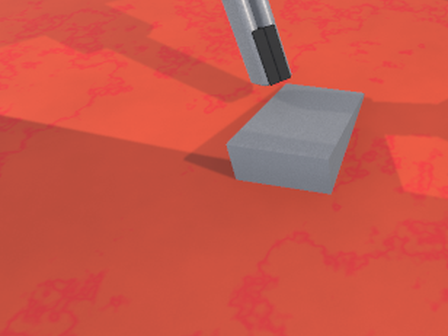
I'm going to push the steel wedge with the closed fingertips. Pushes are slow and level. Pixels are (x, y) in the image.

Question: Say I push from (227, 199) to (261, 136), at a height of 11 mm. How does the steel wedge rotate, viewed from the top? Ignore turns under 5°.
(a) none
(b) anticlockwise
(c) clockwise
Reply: c
